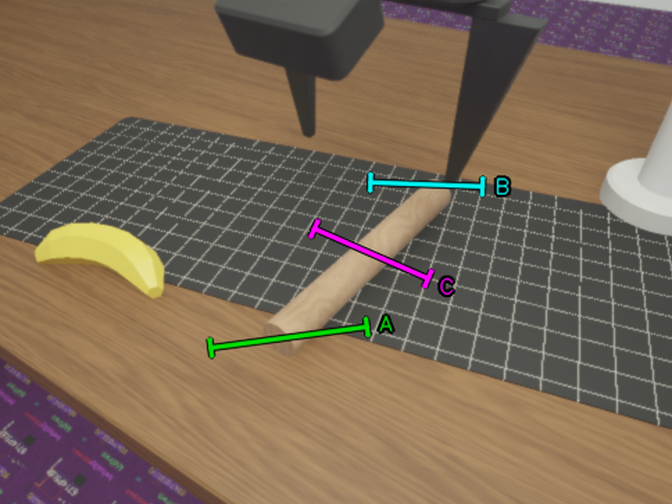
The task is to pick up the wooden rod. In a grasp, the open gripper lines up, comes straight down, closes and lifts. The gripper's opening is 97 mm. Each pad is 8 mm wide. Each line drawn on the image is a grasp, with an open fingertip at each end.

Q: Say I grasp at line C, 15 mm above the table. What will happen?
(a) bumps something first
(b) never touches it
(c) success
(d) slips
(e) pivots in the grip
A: c
